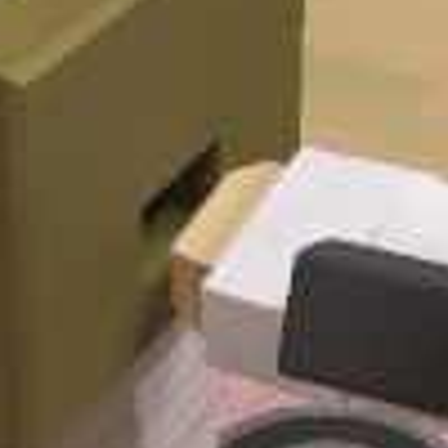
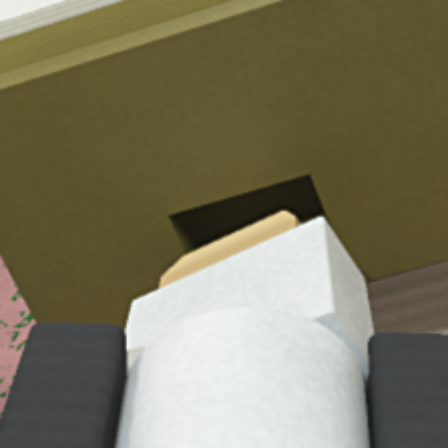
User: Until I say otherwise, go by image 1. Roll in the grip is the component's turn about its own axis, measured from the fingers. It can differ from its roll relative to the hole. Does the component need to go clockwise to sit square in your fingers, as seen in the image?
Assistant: Yes

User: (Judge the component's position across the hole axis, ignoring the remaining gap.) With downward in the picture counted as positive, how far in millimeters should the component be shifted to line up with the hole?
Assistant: -1.9 mm

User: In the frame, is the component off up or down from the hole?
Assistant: down

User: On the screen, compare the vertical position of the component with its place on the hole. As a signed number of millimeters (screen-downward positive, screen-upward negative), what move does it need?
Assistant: -1.9 mm

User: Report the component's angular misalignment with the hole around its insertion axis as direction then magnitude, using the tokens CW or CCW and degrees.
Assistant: CCW 10

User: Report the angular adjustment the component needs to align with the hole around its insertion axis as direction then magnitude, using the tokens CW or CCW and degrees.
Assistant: CW 10

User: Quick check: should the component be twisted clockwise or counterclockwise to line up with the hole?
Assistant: clockwise

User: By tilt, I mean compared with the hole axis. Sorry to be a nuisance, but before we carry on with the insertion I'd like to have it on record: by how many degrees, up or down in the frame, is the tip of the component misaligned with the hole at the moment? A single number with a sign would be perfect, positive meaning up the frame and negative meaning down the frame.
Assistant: +2°
